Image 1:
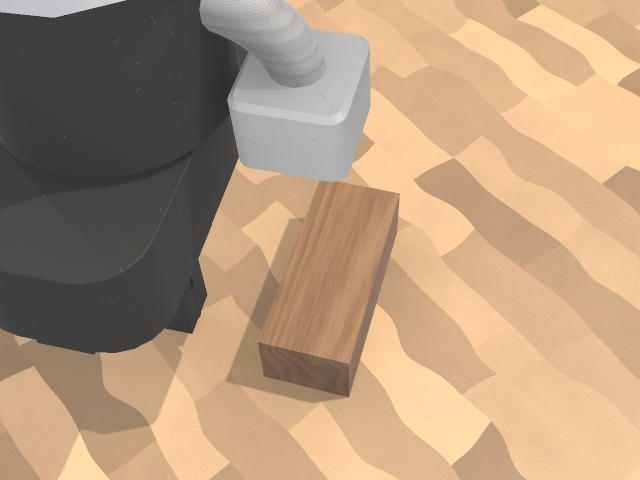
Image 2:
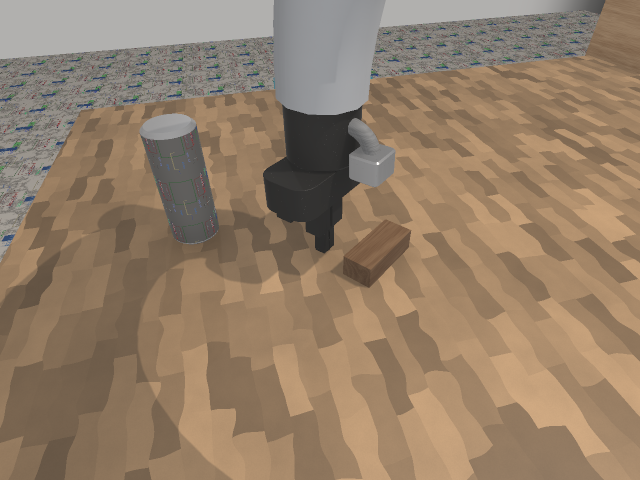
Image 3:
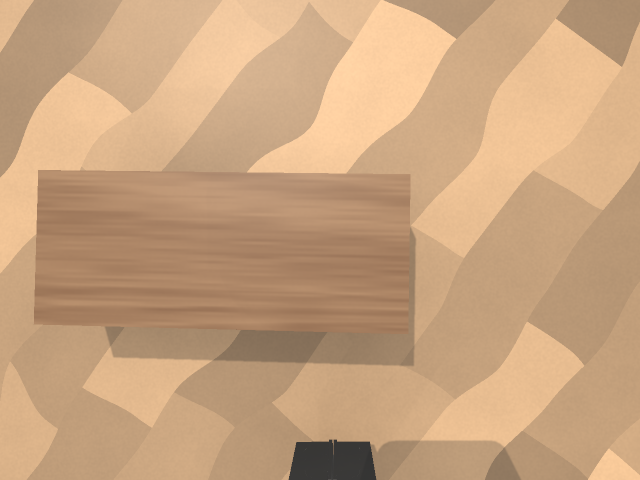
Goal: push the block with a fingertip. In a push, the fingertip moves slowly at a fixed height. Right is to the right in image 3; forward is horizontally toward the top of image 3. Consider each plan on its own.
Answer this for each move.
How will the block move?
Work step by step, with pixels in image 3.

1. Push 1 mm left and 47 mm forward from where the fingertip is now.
Center of mass: [233, 250]
Path: [333, 464] to [328, 271]
Looking along the push, its line passes 22 mm right of the center of mass.
Pushing on the right turns it counterclockwise.
Answer: It slides, and turns counterclockwise by about 20° (seen from above).

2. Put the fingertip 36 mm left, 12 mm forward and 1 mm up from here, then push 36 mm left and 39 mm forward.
Center of mass: [233, 250]
Path: [187, 413] to [45, 255]
Looking along the push, its line passes 36 mm left of the center of mass.
Pushing on the left turns it clockwise.
Answer: It slides, and turns clockwise by about 20° (seen from above).

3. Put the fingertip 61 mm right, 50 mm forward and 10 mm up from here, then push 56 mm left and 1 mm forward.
Center of mass: [233, 250]
Path: [615, 259] to [357, 254]
The line of the push goes through the center of mass.
That leaves almost no lever to turn it.
Answer: It slides along with almost no turn.

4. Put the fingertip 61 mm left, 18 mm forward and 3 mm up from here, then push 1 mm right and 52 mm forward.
Center of mass: [233, 250]
Path: [80, 390] to [86, 176]
Looking along the push, its line passes 38 mm left of the center of mass.
Pushing on the left turns it clockwise.
Answer: It slides, and turns clockwise by about 40° (seen from above).

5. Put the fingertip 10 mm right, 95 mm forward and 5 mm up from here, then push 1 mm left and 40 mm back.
Center of mass: [233, 250]
Path: [375, 66] to [372, 236]
Looking along the push, its line passes 32 mm left of the center of mass.
Pushing on the left turns it clockwise.
Answer: It slides, and turns clockwise by about 20° (seen from above).
